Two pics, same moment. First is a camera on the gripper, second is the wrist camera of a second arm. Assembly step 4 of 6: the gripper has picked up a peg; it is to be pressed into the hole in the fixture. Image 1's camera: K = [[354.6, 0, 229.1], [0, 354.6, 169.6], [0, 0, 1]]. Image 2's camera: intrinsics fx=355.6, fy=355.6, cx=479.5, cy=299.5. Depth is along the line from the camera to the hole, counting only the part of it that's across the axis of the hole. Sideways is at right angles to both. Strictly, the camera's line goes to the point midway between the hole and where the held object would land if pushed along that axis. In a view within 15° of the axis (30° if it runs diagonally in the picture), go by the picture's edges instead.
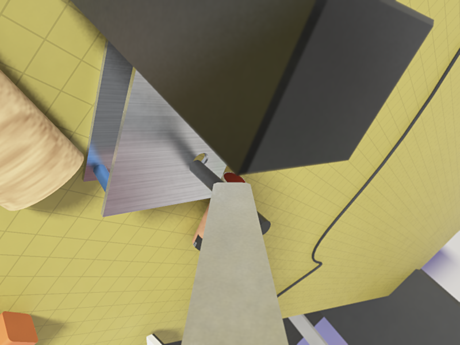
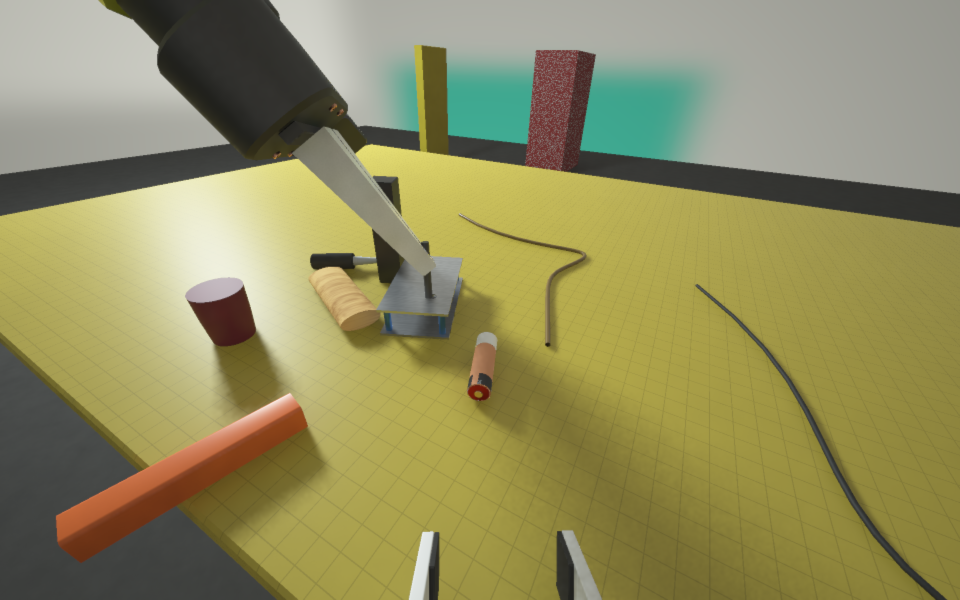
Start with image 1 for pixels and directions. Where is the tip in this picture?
(195, 166)
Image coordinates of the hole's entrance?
(200, 160)
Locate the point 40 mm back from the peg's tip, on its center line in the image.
(260, 224)
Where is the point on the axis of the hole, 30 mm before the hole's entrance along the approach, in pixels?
(245, 210)
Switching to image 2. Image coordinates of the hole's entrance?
(432, 296)
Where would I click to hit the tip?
(428, 297)
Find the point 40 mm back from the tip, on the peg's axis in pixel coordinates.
(425, 244)
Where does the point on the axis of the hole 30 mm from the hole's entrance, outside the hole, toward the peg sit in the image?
(430, 260)
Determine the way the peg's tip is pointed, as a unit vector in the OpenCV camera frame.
[0.01, 0.92, 0.40]
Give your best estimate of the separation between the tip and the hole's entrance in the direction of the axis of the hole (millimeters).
1 mm
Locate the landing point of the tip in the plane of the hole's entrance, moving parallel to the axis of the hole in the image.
(428, 297)
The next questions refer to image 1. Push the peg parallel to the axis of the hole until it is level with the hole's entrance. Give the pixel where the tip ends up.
(194, 165)
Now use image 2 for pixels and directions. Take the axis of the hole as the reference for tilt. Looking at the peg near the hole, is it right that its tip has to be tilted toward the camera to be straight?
No
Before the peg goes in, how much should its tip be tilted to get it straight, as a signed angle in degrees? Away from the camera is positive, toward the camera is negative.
+9°
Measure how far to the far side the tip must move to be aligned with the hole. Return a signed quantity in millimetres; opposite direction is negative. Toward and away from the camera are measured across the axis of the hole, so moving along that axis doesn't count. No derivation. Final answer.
2
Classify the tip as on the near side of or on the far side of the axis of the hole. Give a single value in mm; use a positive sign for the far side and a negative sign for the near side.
-2
